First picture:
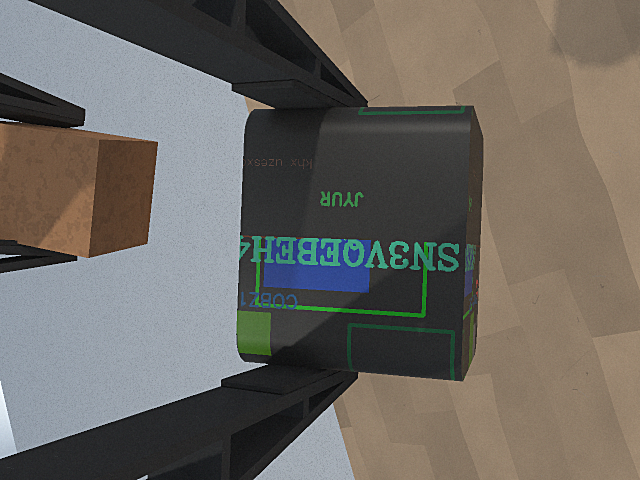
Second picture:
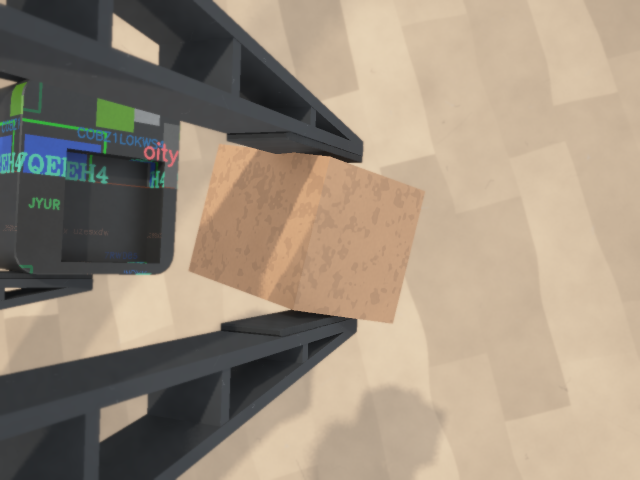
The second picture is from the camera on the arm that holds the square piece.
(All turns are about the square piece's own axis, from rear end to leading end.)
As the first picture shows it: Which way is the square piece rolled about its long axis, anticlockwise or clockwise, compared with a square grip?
anticlockwise

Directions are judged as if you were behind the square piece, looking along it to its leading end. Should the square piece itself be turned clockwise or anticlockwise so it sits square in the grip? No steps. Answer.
anticlockwise

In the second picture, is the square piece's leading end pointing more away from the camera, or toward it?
away
